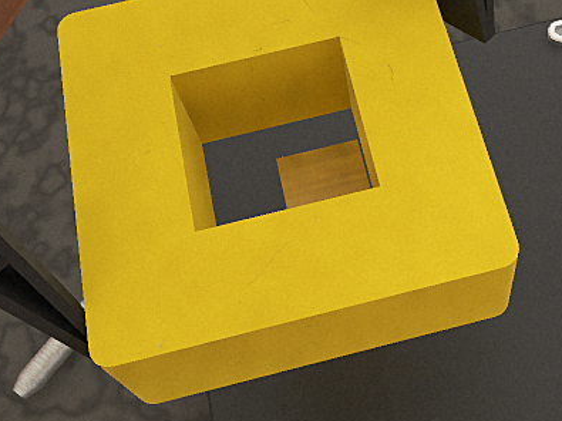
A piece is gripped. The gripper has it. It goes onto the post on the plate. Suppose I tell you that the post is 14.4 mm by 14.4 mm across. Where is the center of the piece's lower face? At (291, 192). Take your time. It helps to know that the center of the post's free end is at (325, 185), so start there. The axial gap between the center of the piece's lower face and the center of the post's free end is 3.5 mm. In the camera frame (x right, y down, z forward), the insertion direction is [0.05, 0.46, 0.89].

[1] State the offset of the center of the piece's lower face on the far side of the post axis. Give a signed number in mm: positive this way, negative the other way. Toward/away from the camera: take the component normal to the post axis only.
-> -1
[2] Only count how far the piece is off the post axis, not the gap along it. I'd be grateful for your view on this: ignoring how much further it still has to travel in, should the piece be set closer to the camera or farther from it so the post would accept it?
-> farther
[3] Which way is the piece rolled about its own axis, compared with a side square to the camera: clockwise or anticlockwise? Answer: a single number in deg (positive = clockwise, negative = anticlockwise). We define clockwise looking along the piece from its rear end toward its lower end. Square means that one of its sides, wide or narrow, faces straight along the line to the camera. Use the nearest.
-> 5
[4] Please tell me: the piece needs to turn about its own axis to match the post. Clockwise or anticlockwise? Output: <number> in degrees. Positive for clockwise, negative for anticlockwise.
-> 0
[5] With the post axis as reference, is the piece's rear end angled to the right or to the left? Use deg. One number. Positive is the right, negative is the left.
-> 0
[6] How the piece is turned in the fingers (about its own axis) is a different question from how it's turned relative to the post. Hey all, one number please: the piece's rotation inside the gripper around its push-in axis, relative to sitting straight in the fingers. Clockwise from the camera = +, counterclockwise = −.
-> 30°
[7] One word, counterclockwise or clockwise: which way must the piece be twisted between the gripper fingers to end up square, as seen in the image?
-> counterclockwise
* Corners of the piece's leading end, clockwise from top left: (100, 88), (417, 15), (513, 312), (139, 408)
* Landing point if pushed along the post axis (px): (294, 201)
